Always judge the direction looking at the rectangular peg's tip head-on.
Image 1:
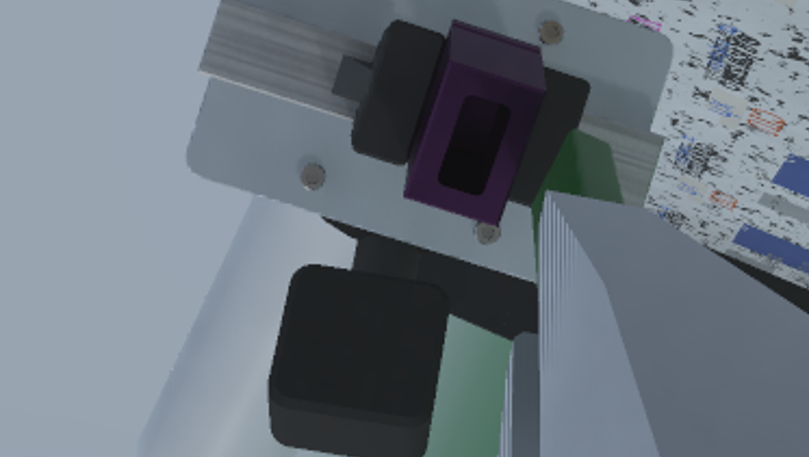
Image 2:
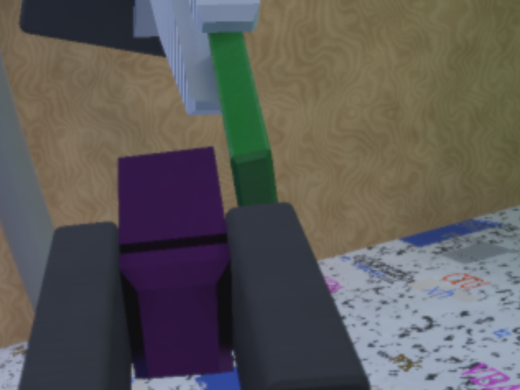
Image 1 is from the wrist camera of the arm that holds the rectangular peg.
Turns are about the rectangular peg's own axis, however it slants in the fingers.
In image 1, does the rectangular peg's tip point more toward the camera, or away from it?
away
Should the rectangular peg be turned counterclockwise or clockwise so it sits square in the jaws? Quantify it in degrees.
clockwise, 14.3 deg
